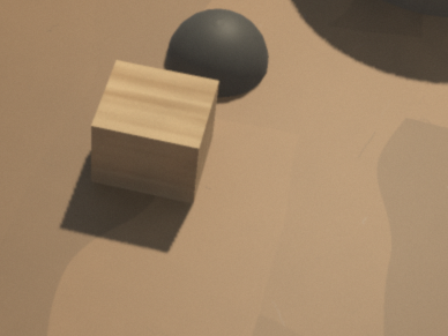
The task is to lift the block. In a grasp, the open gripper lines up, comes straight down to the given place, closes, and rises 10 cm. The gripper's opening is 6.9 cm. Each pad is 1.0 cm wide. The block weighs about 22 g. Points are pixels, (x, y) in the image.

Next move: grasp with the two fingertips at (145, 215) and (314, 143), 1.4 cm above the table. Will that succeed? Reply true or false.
false
